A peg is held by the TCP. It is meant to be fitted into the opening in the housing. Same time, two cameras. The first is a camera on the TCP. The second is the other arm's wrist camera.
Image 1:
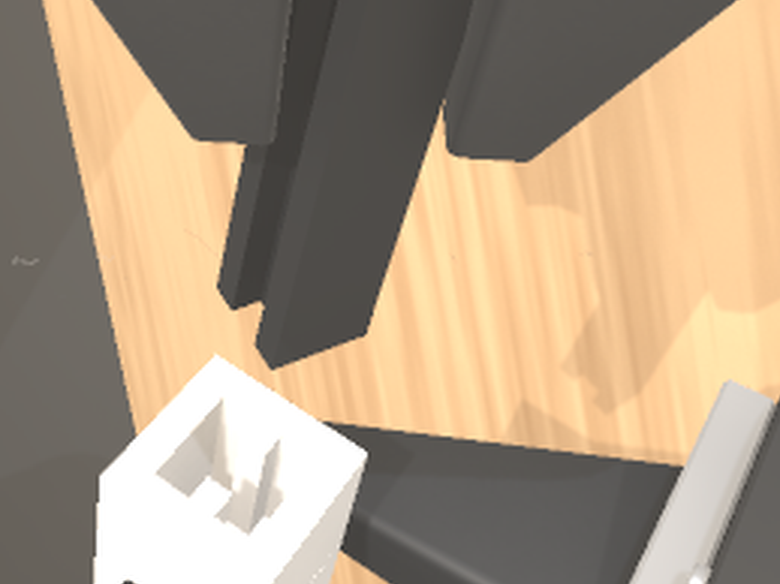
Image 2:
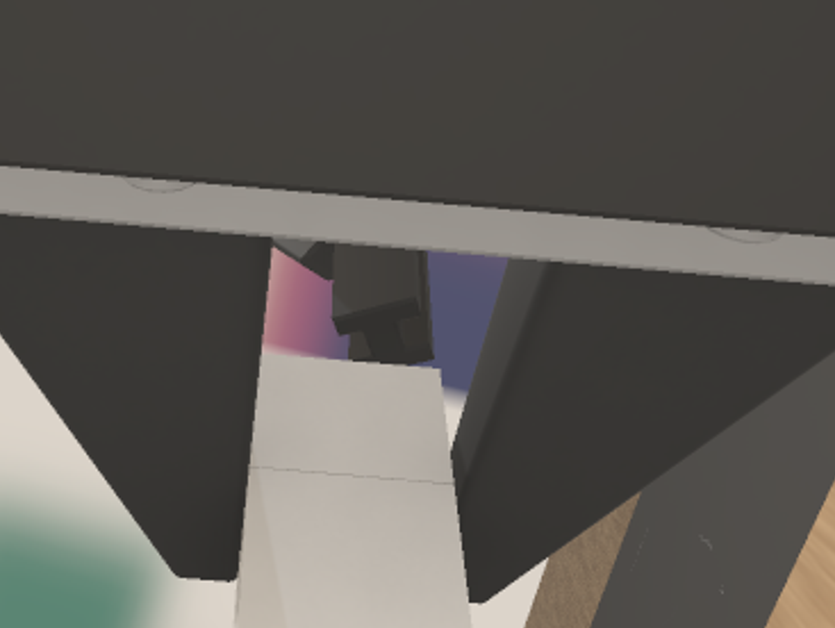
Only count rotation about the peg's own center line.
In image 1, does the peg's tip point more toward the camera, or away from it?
Away
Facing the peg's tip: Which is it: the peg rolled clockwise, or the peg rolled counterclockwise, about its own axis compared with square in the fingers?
Clockwise
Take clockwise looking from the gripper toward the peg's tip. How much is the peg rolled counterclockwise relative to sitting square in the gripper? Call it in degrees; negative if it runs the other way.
31
